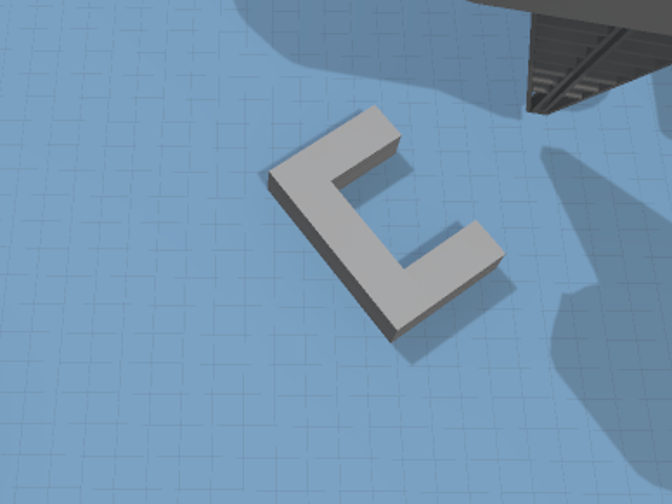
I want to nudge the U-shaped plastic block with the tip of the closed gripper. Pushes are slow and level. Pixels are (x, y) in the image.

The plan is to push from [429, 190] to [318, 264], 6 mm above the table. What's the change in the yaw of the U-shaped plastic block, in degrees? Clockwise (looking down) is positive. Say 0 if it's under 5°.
0
